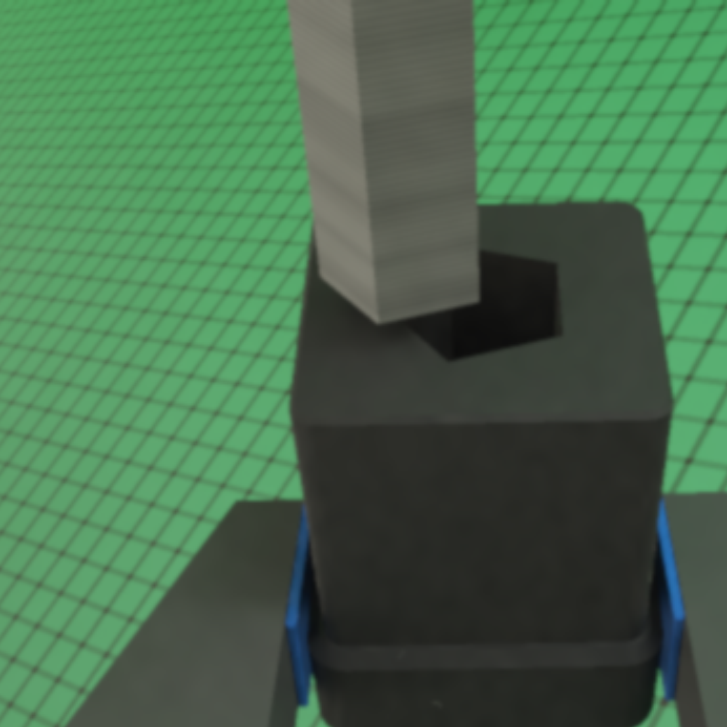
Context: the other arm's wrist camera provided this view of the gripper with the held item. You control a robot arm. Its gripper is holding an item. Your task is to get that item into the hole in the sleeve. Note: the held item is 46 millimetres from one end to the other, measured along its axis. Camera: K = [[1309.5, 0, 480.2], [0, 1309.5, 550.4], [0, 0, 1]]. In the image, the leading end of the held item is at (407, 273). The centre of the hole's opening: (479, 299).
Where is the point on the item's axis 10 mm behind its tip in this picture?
(398, 135)
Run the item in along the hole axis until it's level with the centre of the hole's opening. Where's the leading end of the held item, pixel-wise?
(409, 301)
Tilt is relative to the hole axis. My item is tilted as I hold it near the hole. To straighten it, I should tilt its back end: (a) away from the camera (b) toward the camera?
b
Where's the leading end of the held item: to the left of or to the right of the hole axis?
Left
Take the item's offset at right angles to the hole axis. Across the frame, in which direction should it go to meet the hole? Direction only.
right
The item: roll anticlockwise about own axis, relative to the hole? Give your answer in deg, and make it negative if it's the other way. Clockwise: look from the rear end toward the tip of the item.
+1
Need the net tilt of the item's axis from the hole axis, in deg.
2 deg
